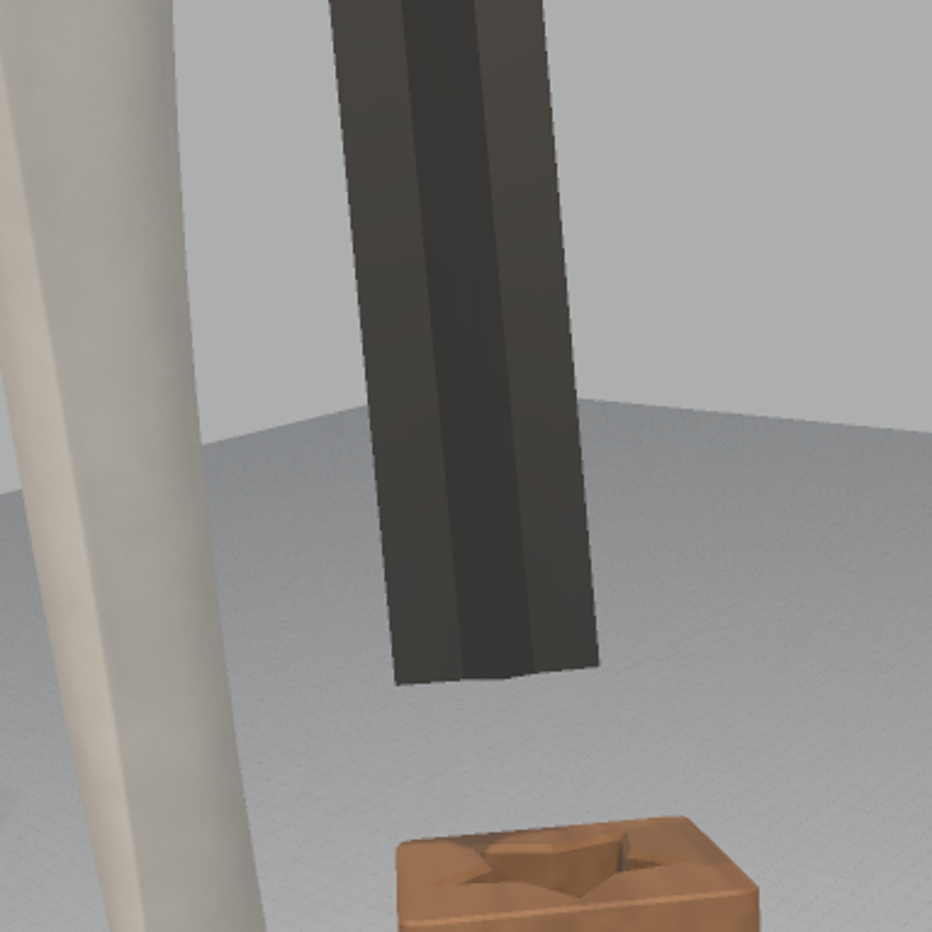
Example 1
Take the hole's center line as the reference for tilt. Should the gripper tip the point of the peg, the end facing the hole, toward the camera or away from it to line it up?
Away from it
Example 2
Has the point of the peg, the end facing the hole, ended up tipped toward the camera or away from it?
Toward the camera
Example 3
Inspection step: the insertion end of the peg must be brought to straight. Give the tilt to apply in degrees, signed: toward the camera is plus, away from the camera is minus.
-3.5°
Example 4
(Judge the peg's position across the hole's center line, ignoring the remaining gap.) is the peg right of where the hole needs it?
no
